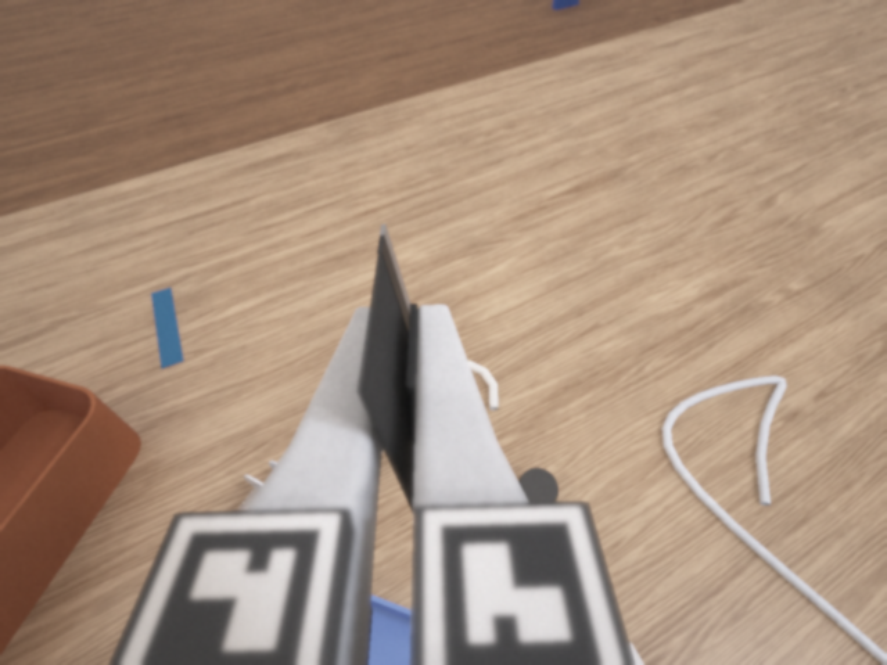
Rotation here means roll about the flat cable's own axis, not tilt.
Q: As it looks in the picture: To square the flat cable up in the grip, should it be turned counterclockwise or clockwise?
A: clockwise
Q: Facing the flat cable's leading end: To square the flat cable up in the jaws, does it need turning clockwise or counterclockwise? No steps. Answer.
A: counterclockwise
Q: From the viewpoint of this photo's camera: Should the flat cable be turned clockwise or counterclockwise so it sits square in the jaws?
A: clockwise
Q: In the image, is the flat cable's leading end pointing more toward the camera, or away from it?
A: away
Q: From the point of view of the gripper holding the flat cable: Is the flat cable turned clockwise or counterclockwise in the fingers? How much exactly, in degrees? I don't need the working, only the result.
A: 12° counterclockwise
